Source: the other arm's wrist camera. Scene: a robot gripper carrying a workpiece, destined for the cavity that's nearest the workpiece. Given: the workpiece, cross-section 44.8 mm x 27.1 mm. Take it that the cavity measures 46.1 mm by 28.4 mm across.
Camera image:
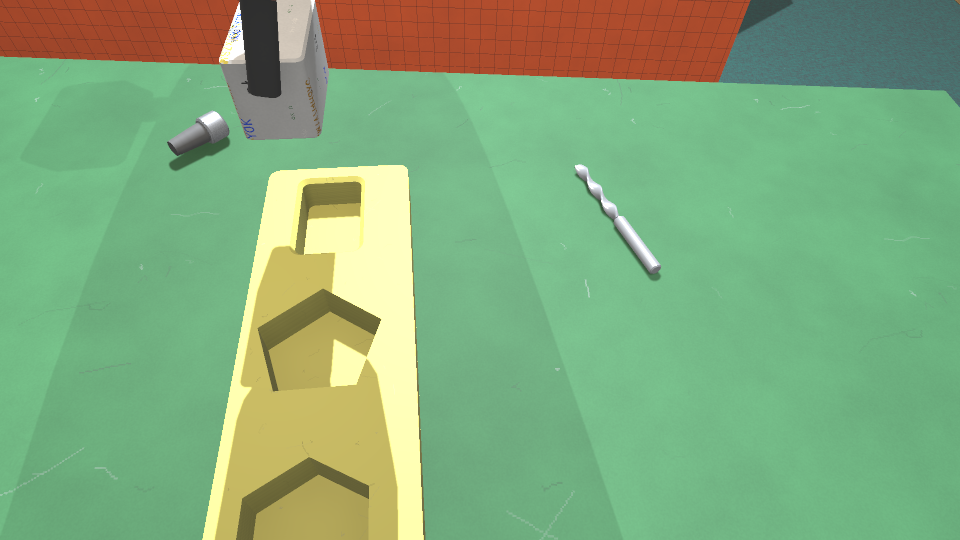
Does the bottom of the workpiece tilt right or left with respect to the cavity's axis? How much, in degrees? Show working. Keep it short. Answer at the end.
Bottom at [290, 104]
10 mm back along its center line: [284, 81]
If it were straight, that would be at [284, 81]
The difference has a component of 0.0 px right
At about 2.77 px/mm, that's 0.0 / 2.77 = 0.0 mm
Its tail end leans asin(0.0 / 10) = 0° that way
=> 0°
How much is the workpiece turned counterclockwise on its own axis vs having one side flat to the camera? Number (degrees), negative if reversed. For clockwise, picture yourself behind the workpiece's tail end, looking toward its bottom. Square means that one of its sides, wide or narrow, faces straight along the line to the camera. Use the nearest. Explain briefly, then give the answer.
Across its bottom, its midline runs from [256, 105] to [323, 102]
Square to the camera, that would run from [256, 110] to [323, 98]
So it's rolled about 15° clockwise
=> -15
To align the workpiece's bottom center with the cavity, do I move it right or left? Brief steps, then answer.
Bottom at [290, 104], cavity at [329, 212]
Gap along the axis ≈ 59.6 mm
Pushed straight in, it lands at [319, 213]
Its miss has a component of 9.4 px left
Scale that way ≈ 2.2 px/mm
Offset = 9.4 / 2.2 = 4.3 mm
=> Right
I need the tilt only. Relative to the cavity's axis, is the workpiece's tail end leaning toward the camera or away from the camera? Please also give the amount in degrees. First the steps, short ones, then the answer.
If it were straight, the workpiece would be seen about 57° from end-on
It's seen about 57° from end-on
Its tail end leans 57 - 57 = 0°
=> 0°
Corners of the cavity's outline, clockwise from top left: [302, 181], [361, 178], [358, 247], [293, 251]
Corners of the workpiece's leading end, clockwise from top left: [264, 73], [327, 72], [319, 137], [247, 140]
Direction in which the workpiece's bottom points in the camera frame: [-0.03, 0.63, 0.77]
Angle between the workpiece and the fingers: 11°
